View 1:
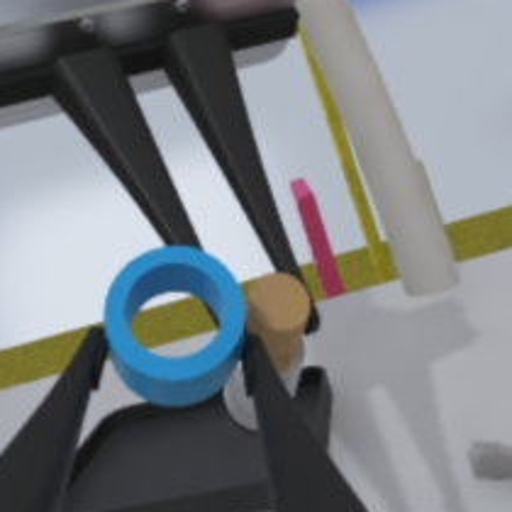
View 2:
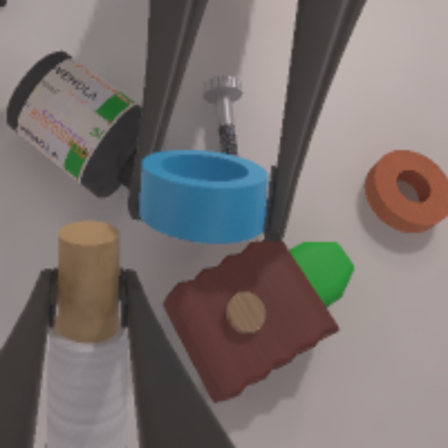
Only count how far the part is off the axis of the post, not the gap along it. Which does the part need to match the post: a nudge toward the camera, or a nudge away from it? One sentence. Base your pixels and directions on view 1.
It needs a nudge away from the camera.
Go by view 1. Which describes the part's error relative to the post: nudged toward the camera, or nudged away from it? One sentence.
It's nudged toward the camera.
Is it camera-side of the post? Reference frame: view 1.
Yes.
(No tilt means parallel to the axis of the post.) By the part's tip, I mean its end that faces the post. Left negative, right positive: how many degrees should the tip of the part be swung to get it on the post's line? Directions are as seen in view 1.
-2°
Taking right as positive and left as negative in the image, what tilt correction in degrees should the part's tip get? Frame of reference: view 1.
-2°
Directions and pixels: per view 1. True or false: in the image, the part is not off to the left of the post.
False
